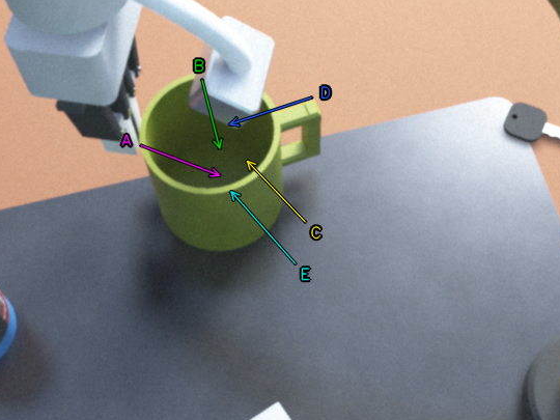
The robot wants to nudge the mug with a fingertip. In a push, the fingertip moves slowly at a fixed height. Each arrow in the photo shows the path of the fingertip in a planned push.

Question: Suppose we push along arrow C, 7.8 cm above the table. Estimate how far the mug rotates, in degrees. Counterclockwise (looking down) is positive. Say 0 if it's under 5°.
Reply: 0
